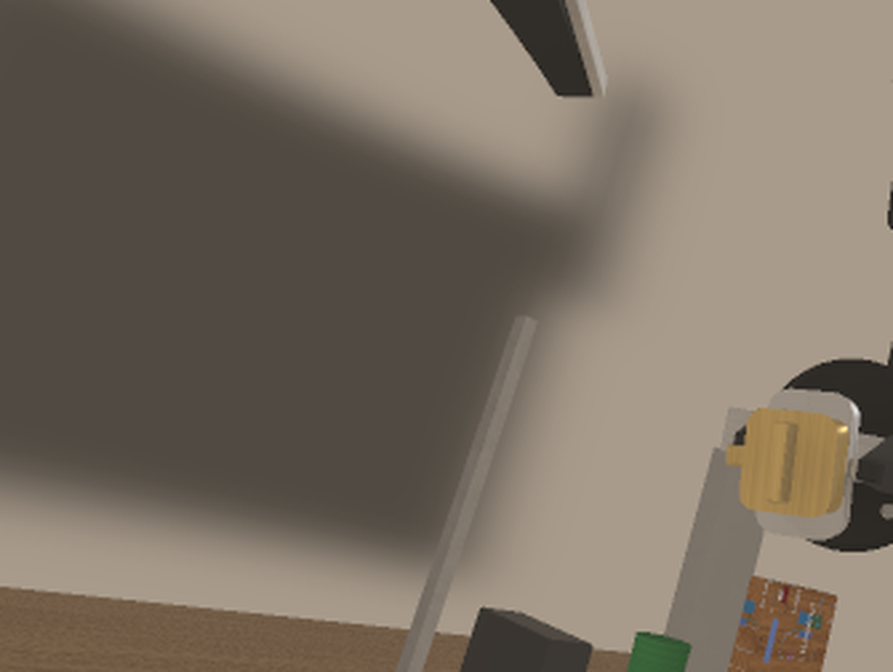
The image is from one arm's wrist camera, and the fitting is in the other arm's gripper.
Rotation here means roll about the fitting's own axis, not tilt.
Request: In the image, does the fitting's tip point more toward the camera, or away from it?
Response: Toward
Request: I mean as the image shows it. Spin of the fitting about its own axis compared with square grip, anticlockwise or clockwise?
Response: Anticlockwise
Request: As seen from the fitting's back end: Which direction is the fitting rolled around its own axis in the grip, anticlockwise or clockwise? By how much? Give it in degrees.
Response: Clockwise, 5.5°
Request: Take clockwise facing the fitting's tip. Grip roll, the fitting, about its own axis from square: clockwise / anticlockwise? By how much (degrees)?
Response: Anticlockwise, 5.5°
